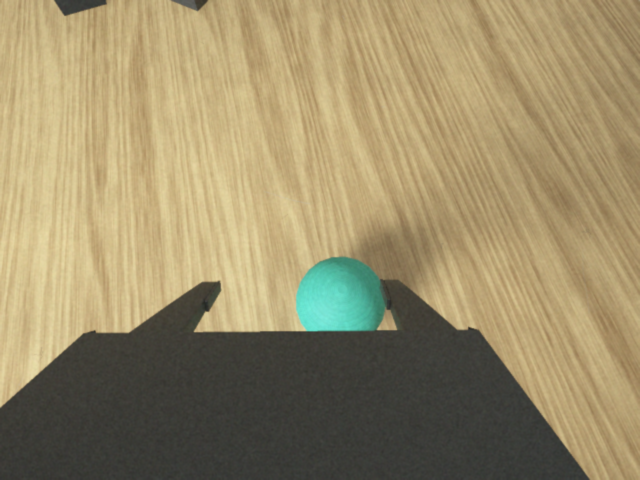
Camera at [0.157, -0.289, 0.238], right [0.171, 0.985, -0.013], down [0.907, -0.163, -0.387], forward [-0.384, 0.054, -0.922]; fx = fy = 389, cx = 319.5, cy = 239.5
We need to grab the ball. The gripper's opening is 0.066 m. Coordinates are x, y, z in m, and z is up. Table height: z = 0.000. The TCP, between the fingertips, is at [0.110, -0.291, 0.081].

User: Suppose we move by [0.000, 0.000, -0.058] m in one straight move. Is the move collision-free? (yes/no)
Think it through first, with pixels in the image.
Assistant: Path of the gripper's tip: [300, 284] to [306, 314]
Height above the table: 0.081 m to 0.024 m
After 0.038 m, a finger hits the ball at [371, 309].
Answer: no
